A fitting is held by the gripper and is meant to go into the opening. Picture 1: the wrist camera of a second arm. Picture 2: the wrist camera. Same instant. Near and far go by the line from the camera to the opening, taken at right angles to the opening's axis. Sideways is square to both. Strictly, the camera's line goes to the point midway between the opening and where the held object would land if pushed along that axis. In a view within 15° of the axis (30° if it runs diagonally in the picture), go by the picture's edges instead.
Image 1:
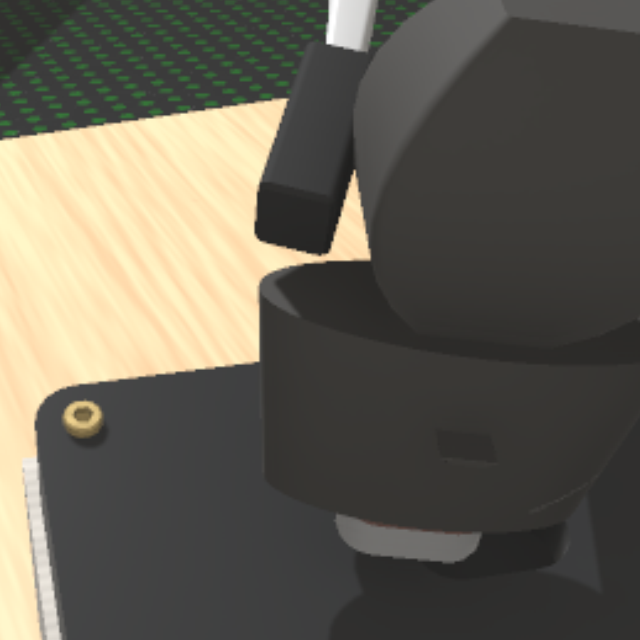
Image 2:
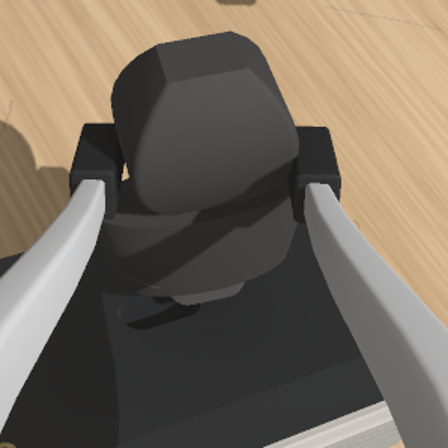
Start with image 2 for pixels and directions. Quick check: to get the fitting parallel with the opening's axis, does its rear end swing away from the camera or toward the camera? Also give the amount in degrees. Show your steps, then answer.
If it were straight, the fitting would be seen about 48° from end-on
It's seen about 35° from end-on
Its rear end leans 48 - 35 = 13° toward the camera, so its leading end points away from the camera
So: away, 13°

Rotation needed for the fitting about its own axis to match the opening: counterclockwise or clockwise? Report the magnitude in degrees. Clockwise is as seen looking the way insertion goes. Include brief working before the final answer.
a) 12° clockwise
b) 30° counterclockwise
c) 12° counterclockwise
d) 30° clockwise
Across its leading end, its midline runs from (171, 293) to (241, 278)
Matched to the opening, that would run from (173, 299) to (238, 272)
So it's rolled about 12° clockwise
So: c

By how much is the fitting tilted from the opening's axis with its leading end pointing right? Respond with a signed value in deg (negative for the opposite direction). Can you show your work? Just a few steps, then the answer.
Leading end at (206, 286)
50 mm back along its center line: (202, 107)
If it were straight, that would be at (215, 67)
The difference has a component of 12.9 px left
At about 5.9 px/mm, that's 12.9 / 5.9 = 2.2 mm
Its rear end leans asin(2.2 / 50) = 3° that way, so its leading end points right
So: 3

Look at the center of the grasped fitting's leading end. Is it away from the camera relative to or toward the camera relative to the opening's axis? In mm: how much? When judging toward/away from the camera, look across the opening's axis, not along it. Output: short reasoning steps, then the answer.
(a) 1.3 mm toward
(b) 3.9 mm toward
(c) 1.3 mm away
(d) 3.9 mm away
Image 2: leading end at (206, 286), opening at (161, 306)
Image 1: leading end at (405, 533), opening at (490, 535)
Let g be the gap along the axis, d the offset away from image 2's camera, and s the offset to the right in image 2
s ≈ 9.0 mm
In image 2 it looks 4.0 mm out along the axis: 0.73 g + 0.68 d - 0.02 s = 4.0
In image 1 it looks -3.0 mm out along the axis: 0.58 g - 0.81 d - 0.12 s = -3.0
Solving: g = 2.1 mm, d = 3.9 mm
So: d

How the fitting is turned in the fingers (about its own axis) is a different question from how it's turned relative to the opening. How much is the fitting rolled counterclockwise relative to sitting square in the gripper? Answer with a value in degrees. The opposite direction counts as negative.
15

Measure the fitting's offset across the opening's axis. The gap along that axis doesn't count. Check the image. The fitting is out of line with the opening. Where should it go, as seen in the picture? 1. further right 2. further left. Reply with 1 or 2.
2
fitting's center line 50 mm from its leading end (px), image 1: (536, 124)
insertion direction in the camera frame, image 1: [-0.03, 0.67, 0.75]
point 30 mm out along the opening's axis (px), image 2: (162, 182)
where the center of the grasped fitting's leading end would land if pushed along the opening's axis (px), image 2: (206, 293)
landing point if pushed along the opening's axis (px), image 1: (402, 544)

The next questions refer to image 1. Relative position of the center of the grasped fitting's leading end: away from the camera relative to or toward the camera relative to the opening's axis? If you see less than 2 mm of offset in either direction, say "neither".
toward

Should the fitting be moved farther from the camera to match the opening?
Yes

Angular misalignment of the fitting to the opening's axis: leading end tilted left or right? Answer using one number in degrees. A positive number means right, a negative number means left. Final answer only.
-1

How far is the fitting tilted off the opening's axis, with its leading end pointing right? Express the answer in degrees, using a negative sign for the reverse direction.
-1
